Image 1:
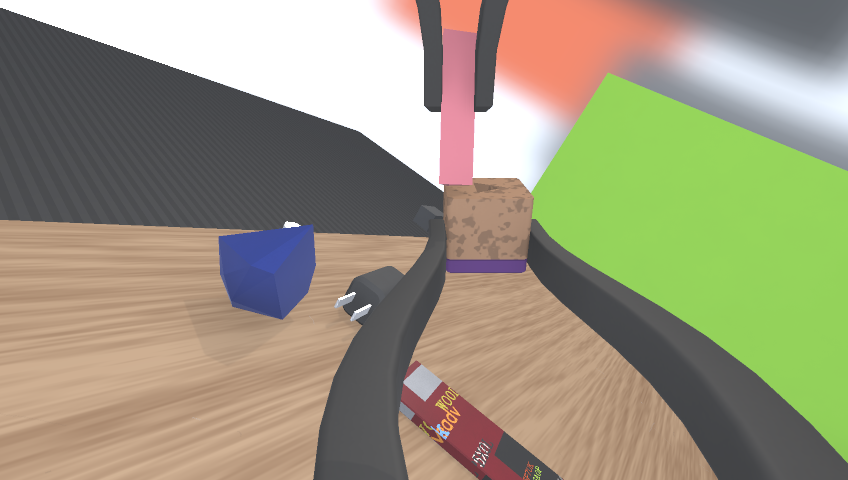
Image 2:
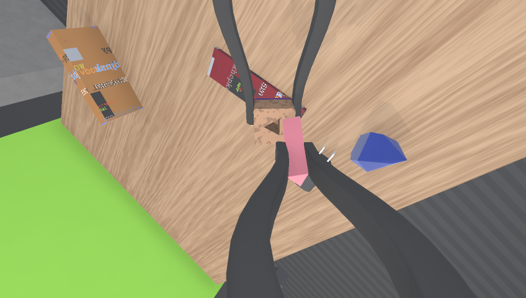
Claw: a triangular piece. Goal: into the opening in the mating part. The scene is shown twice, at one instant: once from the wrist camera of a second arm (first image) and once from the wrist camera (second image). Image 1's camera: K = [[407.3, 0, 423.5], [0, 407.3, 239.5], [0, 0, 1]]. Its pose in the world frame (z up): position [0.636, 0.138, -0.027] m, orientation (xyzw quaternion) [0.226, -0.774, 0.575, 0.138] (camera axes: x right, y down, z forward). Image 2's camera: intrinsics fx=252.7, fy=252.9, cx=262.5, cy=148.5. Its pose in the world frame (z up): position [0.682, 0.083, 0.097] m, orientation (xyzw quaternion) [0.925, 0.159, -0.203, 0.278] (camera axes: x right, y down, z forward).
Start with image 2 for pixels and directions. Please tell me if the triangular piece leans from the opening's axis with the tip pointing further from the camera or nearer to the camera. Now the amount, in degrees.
17.9° nearer
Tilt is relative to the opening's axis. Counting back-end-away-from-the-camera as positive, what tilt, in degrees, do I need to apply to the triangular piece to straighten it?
-17.9 degrees
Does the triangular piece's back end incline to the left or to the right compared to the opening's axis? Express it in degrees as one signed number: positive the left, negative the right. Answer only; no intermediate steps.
5.5
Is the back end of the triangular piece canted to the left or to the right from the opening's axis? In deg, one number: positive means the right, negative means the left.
-5.5
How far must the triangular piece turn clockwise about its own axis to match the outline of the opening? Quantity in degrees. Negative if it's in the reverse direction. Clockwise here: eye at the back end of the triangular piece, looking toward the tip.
-15.8
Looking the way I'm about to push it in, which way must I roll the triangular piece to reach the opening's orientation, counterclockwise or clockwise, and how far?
Counterclockwise, 15.8°.
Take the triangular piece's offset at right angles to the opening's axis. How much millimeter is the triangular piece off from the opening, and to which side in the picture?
12.5 mm to the right
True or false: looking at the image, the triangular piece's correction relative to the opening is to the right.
False
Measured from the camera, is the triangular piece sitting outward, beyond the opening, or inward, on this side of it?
Inward
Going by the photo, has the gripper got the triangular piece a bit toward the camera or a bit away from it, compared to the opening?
A bit toward the camera, 1.8 mm.
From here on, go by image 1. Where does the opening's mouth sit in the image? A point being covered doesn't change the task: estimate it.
[485, 187]
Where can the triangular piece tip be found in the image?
[452, 184]
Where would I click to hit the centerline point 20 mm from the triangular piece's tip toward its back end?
[454, 123]
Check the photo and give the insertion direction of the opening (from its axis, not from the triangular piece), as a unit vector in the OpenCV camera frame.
[0.00, 0.92, 0.40]
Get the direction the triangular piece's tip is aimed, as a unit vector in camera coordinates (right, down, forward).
[-0.03, 1.00, 0.08]
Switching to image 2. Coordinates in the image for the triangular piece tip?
[292, 121]
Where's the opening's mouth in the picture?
[274, 127]
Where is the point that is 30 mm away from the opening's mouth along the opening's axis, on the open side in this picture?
[277, 146]
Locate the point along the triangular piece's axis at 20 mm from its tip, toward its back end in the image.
[294, 142]
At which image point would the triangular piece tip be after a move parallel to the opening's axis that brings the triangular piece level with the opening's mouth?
[291, 120]
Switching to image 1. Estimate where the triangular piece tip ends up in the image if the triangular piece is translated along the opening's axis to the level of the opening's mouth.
[452, 191]
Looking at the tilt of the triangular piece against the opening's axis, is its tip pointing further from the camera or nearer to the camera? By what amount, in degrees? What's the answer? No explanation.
18.7° nearer
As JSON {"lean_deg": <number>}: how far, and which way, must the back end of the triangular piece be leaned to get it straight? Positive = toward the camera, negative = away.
{"lean_deg": 18.7}
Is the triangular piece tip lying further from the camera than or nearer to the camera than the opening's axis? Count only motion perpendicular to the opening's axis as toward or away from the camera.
nearer
